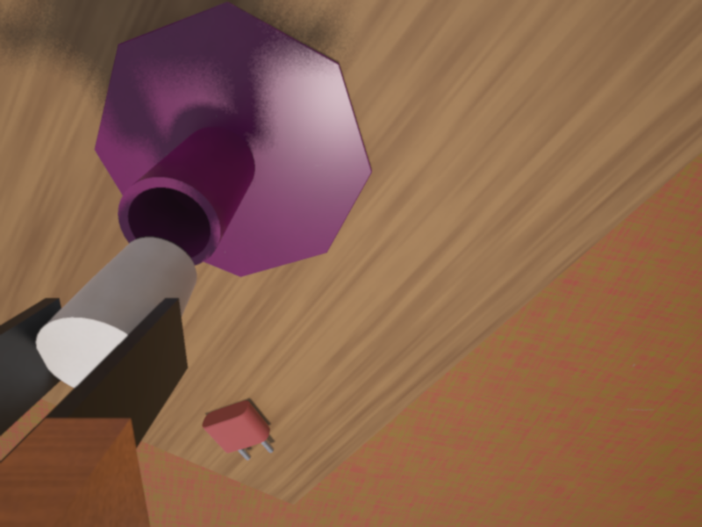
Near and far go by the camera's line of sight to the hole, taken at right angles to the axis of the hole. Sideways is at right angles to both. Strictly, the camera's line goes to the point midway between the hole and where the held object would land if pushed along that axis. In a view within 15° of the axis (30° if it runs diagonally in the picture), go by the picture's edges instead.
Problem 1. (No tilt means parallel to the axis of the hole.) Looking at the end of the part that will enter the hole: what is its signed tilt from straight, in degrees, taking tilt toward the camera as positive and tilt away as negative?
5°
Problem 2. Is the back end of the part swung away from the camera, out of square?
Yes
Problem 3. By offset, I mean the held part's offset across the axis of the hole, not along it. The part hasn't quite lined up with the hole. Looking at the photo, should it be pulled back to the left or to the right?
It should be pulled back to the left.
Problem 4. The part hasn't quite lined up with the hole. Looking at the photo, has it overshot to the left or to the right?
It has overshot to the right.
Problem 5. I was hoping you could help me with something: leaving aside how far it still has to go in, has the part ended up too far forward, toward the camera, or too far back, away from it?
back
